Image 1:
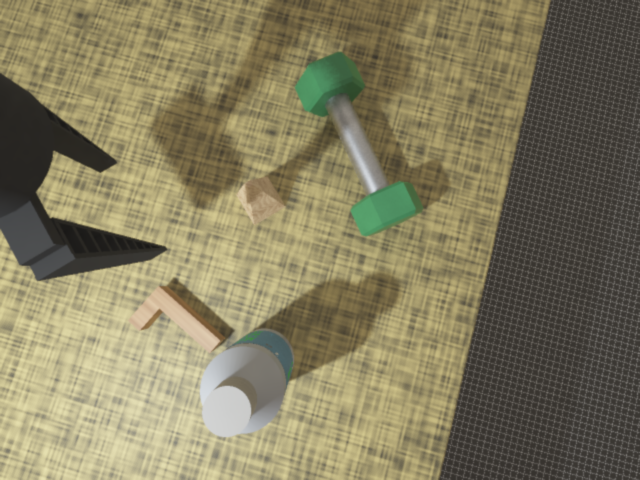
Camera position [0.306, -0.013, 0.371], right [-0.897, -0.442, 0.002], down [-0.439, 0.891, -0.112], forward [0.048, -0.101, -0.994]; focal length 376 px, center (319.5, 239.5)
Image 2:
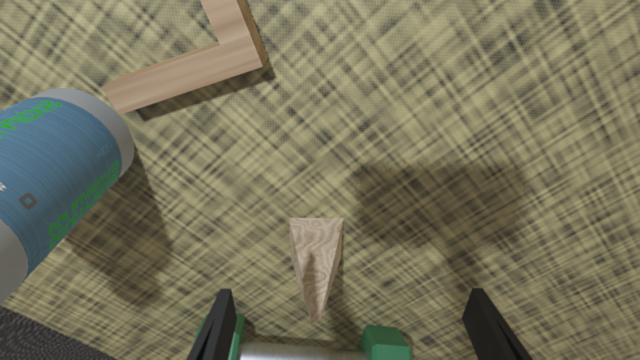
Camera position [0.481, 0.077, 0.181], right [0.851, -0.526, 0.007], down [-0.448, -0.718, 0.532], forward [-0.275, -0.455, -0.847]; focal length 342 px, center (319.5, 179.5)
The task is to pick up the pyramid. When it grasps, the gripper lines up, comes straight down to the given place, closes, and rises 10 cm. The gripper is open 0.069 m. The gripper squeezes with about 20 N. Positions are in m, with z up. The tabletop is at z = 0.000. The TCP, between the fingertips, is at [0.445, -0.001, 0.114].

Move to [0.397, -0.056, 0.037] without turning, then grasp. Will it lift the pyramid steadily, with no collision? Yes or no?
Yes
